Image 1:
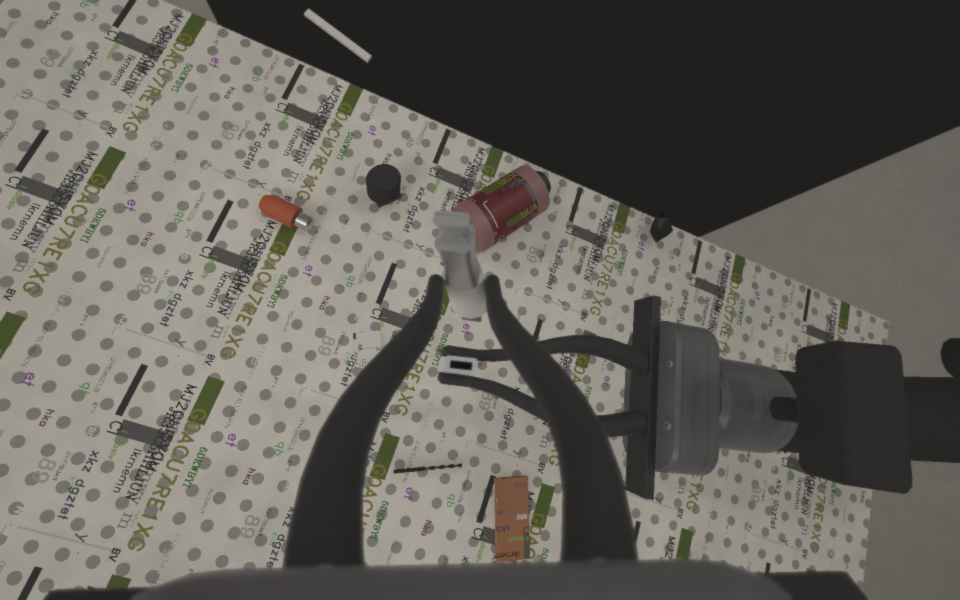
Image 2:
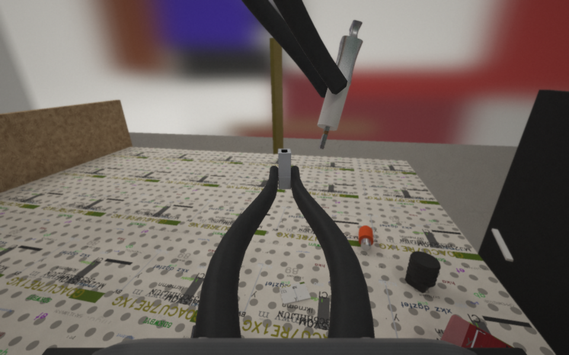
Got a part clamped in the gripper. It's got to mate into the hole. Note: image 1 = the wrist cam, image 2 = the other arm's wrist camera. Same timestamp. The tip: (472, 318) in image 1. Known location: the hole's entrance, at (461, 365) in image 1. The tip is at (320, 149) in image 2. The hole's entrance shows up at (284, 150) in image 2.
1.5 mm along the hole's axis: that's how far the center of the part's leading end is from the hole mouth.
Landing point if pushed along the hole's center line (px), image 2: (320, 151)

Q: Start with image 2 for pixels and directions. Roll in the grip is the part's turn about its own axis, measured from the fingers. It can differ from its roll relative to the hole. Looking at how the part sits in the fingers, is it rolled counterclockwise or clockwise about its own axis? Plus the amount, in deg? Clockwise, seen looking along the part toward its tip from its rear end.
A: Clockwise, 11 deg
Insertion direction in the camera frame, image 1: [-0.11, 0.19, 0.98]
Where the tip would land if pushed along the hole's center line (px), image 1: (472, 319)

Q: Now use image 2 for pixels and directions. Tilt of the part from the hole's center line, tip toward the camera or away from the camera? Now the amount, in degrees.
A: Toward, 14 deg
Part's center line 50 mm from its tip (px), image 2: (342, 71)

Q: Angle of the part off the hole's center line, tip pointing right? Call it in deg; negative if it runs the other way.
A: -15

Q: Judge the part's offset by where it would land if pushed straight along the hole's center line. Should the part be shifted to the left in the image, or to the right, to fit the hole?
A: It should be shifted to the left.
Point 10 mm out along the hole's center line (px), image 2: (284, 135)
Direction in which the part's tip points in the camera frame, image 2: [-0.26, 0.96, 0.07]
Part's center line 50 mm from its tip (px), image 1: (460, 264)
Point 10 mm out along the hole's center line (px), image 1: (462, 364)

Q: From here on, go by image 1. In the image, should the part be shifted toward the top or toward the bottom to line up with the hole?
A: Toward the bottom

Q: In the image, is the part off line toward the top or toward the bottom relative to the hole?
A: Toward the top
